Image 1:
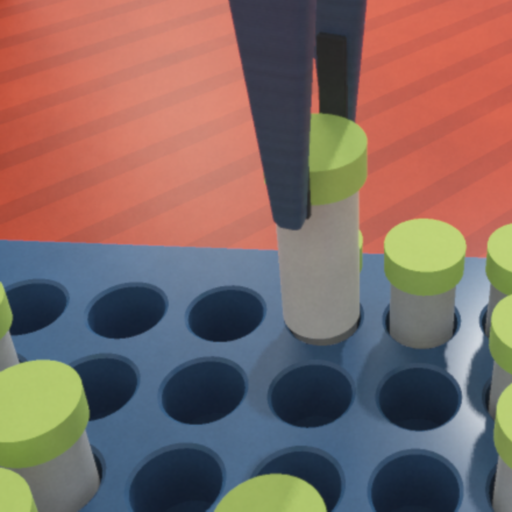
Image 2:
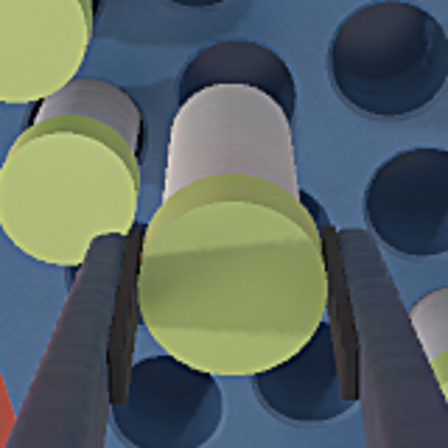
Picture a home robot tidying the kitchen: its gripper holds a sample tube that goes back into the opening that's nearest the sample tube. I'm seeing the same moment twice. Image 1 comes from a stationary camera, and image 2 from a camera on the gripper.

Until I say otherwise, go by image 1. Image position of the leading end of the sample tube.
(321, 314)

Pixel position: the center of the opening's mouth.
(311, 392)

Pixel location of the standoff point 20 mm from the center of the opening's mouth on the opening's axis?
(308, 334)

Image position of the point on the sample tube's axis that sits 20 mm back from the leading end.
(318, 246)

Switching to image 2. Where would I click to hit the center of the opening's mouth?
(237, 98)

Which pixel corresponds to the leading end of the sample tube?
(230, 137)

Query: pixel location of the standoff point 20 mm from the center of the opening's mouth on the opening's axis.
(238, 142)

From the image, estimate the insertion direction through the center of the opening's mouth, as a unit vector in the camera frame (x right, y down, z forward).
[0.00, -0.24, 0.97]

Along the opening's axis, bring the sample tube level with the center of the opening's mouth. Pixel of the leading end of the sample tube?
(230, 81)

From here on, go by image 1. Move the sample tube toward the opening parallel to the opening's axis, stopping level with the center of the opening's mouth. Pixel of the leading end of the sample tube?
(325, 391)

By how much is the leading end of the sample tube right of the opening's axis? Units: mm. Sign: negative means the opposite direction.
3.2

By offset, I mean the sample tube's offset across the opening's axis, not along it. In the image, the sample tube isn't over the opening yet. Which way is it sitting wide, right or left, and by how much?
Right, 3.2 mm
